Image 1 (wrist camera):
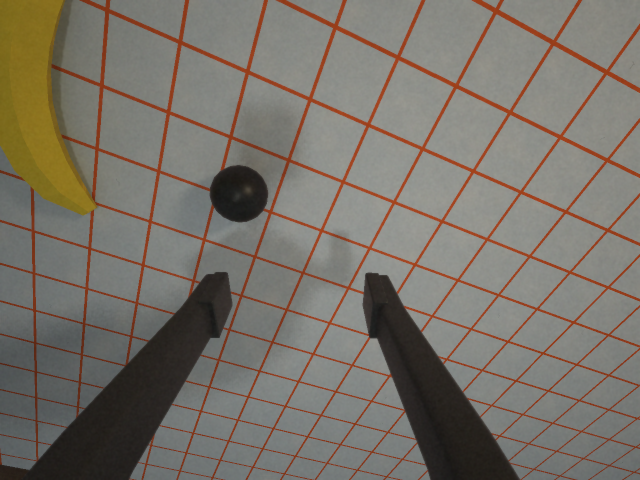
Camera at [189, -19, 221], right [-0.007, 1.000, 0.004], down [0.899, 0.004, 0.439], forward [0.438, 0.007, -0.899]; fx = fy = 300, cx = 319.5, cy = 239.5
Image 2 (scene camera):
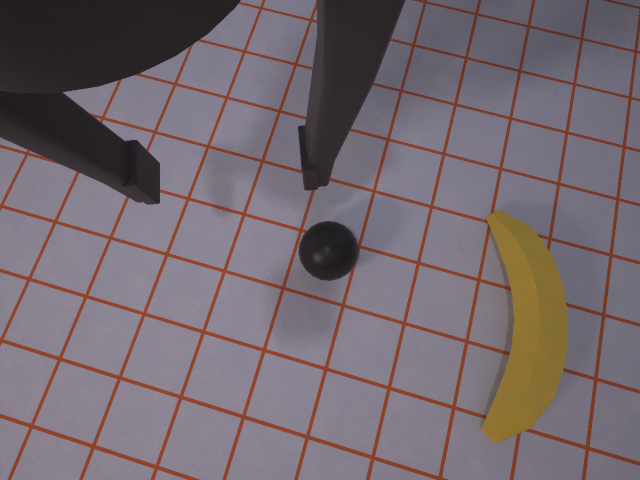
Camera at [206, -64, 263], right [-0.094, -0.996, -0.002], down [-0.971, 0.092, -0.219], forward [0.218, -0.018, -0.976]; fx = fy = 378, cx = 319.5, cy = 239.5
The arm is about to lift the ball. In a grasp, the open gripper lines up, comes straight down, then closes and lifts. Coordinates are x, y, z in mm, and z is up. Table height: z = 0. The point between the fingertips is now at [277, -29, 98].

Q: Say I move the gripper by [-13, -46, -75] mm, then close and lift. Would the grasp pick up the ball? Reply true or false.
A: true

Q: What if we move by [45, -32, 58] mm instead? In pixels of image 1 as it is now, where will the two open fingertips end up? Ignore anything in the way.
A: [121, 473] and [292, 473]

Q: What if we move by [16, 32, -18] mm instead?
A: [298, 294] and [413, 294]
